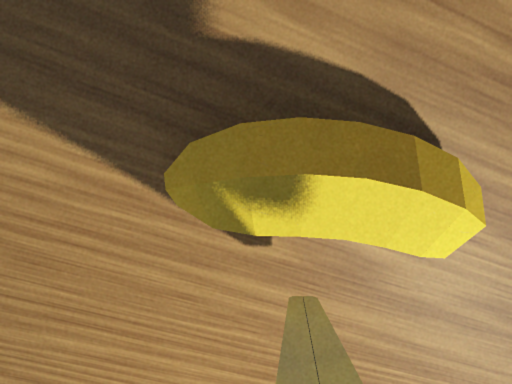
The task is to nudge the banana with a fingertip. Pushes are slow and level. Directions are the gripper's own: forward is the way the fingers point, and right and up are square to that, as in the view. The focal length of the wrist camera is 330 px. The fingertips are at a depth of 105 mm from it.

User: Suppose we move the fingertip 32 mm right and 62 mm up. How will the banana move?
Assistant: It slides, and turns counterclockwise by about 50° (seen from above).
